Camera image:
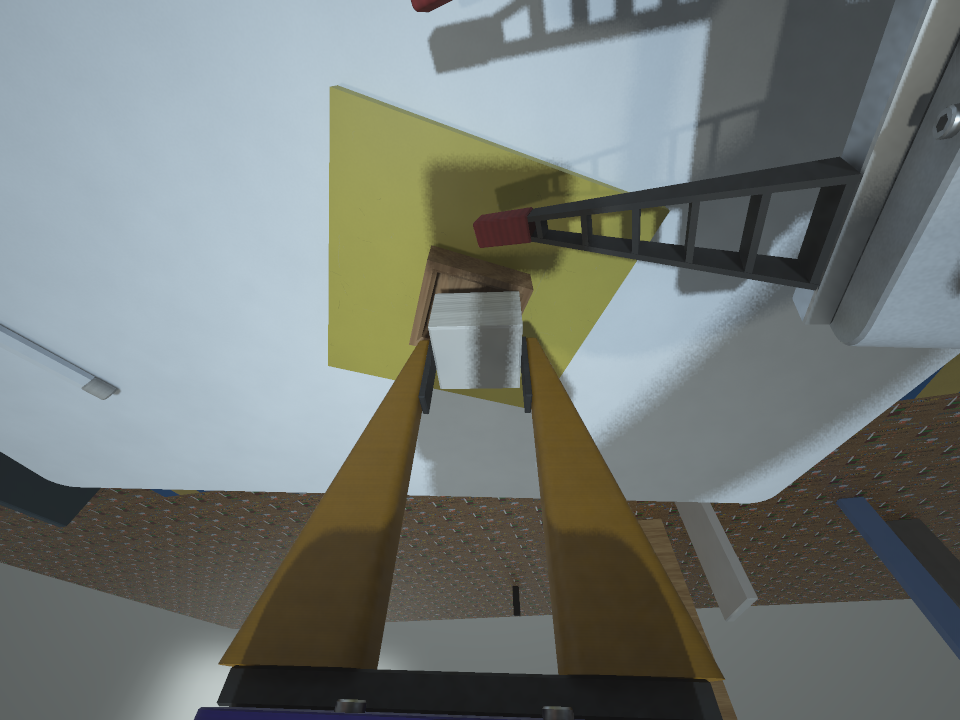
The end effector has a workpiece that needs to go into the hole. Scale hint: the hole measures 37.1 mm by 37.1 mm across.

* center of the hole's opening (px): [467, 319]
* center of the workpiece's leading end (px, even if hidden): [479, 324]
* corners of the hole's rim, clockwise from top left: [436, 274], [518, 297], [491, 356], [421, 339]
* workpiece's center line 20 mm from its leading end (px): [477, 353]
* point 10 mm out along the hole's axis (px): [466, 332]
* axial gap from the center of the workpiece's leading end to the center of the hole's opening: 2.3 mm
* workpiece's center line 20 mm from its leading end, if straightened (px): [478, 352]
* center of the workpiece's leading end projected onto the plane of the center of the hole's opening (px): [479, 321]

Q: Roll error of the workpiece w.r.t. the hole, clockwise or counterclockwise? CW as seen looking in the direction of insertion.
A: counterclockwise

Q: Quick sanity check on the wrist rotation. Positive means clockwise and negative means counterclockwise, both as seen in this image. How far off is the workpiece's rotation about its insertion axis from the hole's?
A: -20°

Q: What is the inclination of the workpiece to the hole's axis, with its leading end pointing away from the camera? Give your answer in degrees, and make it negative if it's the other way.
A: -2

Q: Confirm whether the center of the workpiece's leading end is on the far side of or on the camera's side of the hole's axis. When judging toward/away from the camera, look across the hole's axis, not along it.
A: far side

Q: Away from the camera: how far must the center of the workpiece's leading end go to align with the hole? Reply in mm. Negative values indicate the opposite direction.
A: -0.9

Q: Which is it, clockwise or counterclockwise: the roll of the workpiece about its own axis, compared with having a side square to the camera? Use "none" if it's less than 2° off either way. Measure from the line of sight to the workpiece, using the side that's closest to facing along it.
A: counterclockwise
